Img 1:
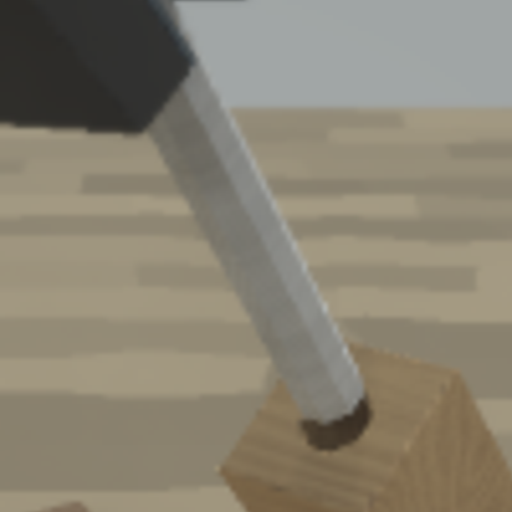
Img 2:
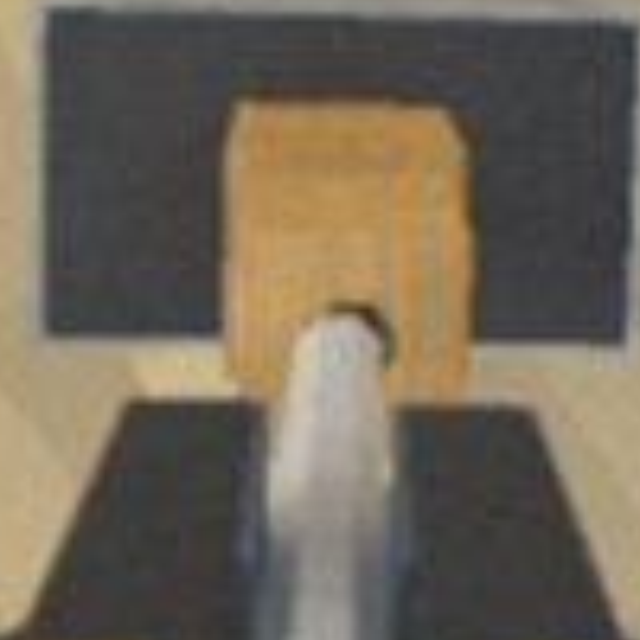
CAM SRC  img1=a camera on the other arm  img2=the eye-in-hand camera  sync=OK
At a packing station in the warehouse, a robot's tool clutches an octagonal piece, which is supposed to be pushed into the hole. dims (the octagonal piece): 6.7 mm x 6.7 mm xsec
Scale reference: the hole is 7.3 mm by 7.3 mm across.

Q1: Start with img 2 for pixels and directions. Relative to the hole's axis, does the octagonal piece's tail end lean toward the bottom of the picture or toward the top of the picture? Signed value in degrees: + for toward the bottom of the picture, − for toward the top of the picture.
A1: -1
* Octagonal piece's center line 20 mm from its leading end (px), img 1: x=263, y=263
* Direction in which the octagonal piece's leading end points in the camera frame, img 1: [0.39, 0.57, 0.72]
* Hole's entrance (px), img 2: x=352, y=348
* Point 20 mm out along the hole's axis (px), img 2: x=359, y=417
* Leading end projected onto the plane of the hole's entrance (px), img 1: x=340, y=409
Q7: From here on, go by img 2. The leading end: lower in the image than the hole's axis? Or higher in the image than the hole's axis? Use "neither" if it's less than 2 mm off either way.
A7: neither
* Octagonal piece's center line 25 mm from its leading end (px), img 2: x=333, y=441
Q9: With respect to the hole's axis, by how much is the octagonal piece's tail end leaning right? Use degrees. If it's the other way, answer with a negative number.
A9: -2
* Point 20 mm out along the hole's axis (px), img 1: x=260, y=294
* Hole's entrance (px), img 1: x=335, y=419
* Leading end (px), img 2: x=338, y=357
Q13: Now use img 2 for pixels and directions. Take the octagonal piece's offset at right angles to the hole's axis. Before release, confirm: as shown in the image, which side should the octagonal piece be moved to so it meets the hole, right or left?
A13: Right
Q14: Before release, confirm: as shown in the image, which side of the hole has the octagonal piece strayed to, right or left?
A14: Left
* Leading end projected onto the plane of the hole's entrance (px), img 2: x=337, y=348
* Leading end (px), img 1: x=331, y=394
